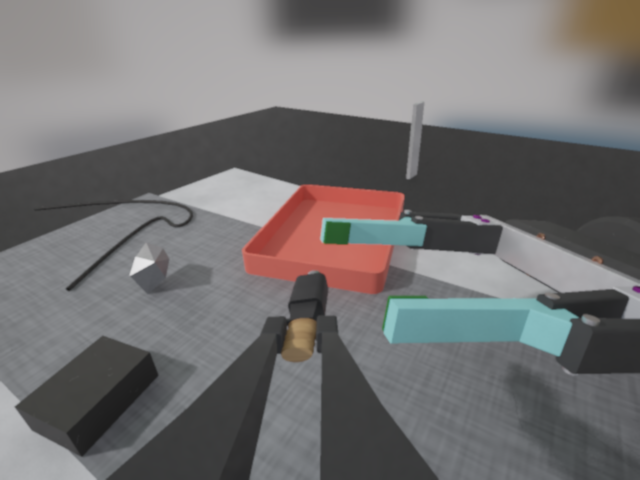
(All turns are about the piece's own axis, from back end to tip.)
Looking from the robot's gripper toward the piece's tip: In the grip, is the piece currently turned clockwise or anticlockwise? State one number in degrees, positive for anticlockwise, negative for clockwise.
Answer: 11

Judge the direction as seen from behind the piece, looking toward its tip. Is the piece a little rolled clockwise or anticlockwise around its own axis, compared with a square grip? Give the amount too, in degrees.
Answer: anticlockwise, 11°
